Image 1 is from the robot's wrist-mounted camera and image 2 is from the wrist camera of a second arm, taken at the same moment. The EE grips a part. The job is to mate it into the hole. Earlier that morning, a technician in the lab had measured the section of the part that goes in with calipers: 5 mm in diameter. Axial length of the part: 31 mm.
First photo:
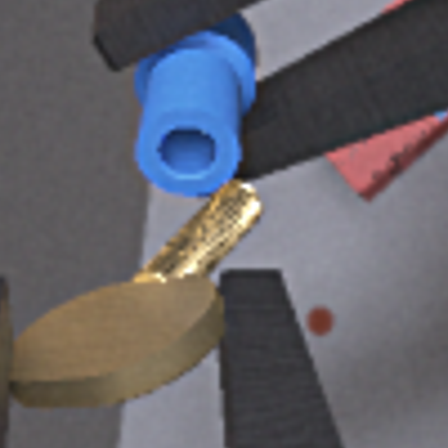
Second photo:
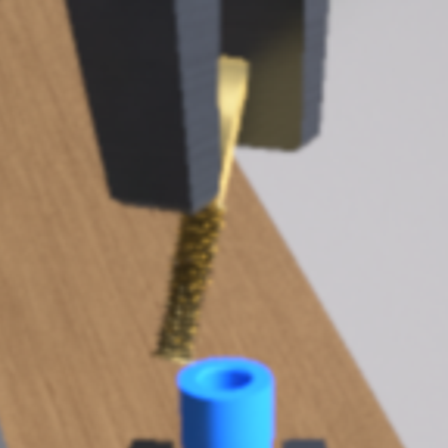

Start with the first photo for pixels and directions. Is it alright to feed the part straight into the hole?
Not yet. Swing the part's rear end 26° to the right, pivoting on its tip. Shift the part 5.5 mm to the left and 2.8 mm toward the viewer. Then slide it straight in.
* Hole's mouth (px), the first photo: (187, 153)
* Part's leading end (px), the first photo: (240, 202)
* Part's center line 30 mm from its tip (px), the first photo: (69, 386)
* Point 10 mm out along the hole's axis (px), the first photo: (181, 211)
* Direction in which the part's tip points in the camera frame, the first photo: [0.52, -0.48, 0.70]
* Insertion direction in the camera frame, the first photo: [0.09, -0.55, 0.83]
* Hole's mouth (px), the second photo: (224, 378)
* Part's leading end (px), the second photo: (172, 360)
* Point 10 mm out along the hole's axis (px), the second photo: (223, 291)
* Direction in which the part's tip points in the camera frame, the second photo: [-0.20, 0.98, 0.03]
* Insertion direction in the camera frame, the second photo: [0.01, 0.91, 0.42]
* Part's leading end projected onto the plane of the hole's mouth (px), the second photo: (173, 391)
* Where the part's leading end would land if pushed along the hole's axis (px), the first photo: (241, 181)

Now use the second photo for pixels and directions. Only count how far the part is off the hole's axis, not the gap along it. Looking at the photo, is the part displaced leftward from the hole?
Yes
